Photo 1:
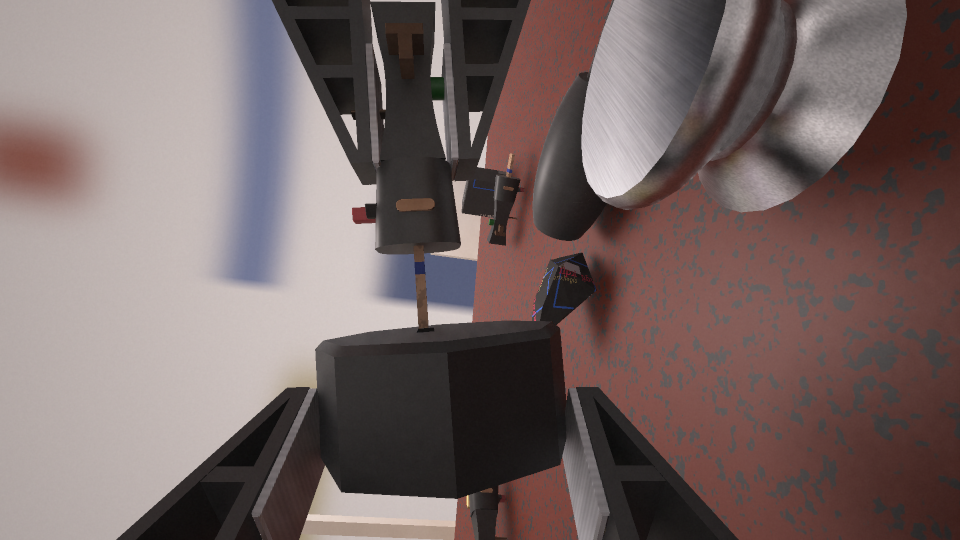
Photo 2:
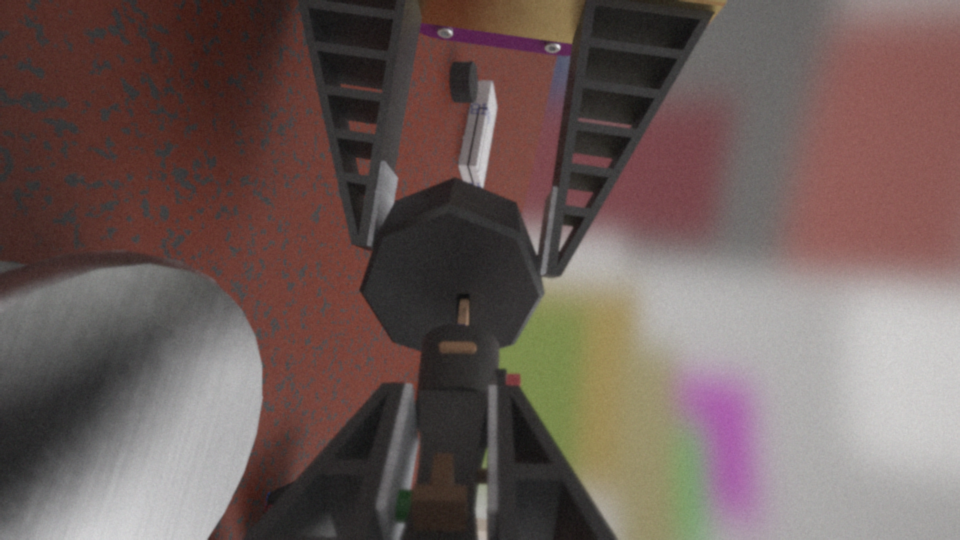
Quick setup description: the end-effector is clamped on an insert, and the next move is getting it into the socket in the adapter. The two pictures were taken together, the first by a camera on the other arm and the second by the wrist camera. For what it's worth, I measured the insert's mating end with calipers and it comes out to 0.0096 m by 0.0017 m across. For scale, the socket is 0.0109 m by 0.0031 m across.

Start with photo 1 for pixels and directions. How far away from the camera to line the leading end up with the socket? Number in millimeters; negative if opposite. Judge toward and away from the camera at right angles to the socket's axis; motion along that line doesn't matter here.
-0.3

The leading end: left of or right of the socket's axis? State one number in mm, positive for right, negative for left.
-0.3

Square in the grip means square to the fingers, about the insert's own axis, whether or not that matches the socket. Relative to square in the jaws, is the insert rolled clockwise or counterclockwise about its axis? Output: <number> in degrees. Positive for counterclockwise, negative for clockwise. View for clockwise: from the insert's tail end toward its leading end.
0

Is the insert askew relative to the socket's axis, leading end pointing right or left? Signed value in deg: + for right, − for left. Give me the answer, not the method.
0
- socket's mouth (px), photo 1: [425, 329]
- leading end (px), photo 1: [423, 326]
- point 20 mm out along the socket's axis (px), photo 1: [418, 221]
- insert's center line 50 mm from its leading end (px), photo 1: [407, 63]
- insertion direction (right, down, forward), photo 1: [0.07, 1.00, -0.06]
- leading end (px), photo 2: [464, 316]
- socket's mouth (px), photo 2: [463, 313]
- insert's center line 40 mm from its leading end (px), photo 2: [449, 475]
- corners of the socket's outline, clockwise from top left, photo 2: [456, 293], [469, 293], [470, 332], [457, 332]
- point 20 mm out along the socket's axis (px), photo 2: [457, 375]
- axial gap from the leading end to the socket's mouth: 0.6 mm
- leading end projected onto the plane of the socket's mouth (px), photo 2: [464, 314]
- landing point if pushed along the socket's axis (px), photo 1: [424, 329]
